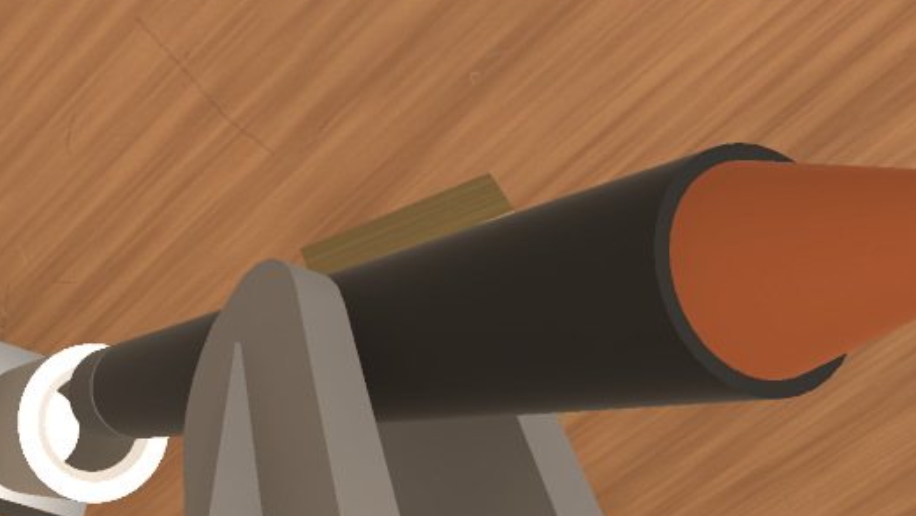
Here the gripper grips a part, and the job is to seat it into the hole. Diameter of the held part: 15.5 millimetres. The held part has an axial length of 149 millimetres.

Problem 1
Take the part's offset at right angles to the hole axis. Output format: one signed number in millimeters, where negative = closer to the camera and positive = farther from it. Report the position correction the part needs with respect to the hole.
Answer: -3.3
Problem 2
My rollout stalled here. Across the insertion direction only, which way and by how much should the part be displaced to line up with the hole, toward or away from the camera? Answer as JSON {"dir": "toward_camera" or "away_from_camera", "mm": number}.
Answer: {"dir": "toward_camera", "mm": 3.3}
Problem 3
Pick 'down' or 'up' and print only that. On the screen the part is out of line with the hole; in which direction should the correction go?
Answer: down
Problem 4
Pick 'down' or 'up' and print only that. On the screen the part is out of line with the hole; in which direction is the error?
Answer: up
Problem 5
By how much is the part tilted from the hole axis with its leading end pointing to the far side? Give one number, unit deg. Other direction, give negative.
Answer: -1
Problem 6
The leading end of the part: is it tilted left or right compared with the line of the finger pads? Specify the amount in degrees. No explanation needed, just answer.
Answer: 0°
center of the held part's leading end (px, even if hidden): (111, 393)
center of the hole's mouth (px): (95, 422)
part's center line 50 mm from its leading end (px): (228, 371)
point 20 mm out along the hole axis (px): (131, 418)
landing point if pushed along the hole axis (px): (109, 394)
